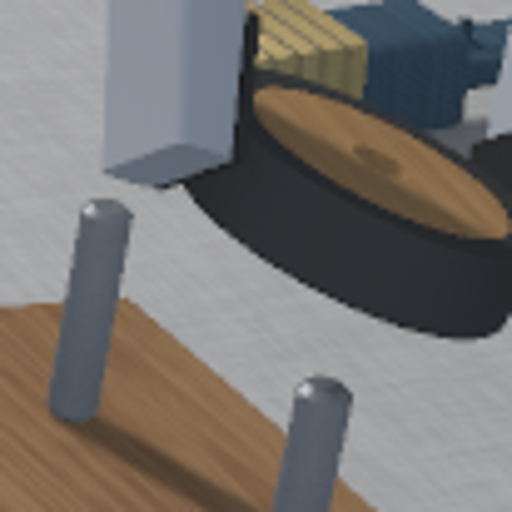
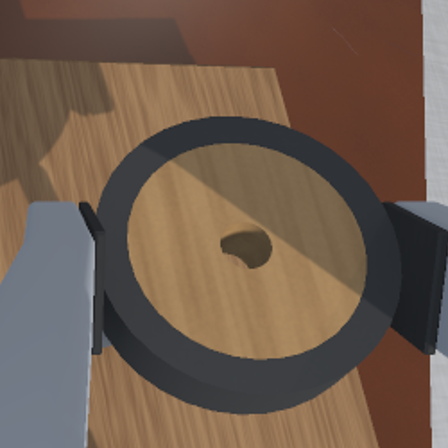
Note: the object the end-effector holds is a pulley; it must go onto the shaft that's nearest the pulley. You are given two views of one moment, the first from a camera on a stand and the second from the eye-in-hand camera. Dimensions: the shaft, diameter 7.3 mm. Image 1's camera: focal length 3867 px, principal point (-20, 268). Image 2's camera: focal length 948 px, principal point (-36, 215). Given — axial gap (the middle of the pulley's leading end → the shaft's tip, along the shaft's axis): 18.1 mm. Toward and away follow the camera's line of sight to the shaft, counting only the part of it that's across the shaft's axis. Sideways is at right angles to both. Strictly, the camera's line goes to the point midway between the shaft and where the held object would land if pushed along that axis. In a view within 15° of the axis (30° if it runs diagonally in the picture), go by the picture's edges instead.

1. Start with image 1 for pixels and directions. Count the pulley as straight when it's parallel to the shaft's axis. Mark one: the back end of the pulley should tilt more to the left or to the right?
left
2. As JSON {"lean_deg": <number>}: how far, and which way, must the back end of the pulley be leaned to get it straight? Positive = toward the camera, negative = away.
{"lean_deg": 4}
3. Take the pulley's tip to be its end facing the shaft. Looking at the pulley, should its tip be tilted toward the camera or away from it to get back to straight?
away
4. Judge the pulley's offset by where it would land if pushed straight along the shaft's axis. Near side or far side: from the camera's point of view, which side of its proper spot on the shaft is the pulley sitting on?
Far side
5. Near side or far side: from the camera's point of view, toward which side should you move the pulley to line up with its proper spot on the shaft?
Near side
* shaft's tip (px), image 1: (326, 385)
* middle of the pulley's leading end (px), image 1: (338, 242)
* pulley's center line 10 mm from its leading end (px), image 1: (374, 175)
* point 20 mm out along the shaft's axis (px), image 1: (356, 242)
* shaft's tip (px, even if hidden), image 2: (171, 285)
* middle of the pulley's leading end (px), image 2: (226, 275)
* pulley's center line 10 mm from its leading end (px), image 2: (242, 250)
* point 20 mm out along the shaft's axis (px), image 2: (228, 248)
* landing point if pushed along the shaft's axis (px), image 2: (175, 306)
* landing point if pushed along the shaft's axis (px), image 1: (311, 371)
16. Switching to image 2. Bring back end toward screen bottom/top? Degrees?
Toward screen bottom, 12°
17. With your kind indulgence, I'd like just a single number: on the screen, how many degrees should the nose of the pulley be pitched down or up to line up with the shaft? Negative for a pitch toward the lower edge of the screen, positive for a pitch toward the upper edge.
+12°
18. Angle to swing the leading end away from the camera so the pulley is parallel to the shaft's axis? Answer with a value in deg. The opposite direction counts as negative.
-11
